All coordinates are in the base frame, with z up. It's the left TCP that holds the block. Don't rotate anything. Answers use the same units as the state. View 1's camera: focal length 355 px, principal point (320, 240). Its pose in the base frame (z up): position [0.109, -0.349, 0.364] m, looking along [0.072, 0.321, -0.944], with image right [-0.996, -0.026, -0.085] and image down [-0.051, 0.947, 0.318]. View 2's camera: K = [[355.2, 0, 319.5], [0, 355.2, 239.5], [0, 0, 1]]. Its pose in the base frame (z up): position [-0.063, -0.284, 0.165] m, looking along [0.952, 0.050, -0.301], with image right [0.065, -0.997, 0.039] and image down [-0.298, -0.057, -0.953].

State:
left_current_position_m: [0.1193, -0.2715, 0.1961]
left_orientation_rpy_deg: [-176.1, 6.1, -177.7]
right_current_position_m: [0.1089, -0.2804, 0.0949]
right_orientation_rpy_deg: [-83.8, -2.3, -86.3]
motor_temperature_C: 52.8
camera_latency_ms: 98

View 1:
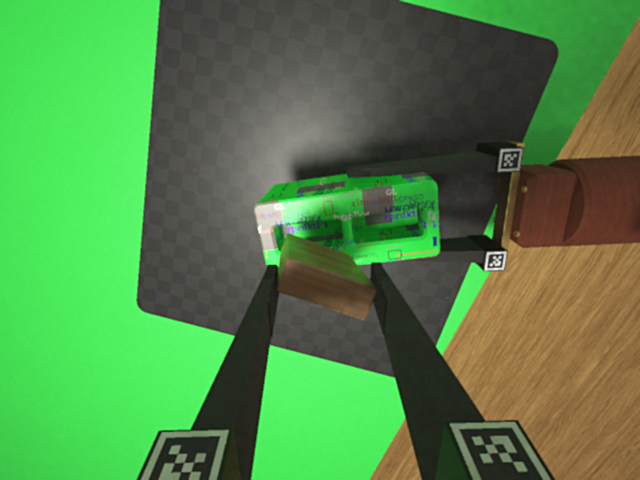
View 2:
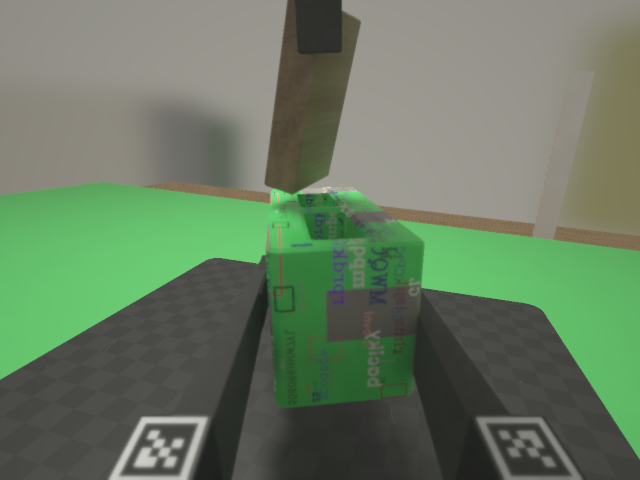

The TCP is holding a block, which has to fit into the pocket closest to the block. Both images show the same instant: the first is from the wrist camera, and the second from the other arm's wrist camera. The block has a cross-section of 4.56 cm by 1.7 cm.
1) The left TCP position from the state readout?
[0.1193, -0.2715, 0.1961]
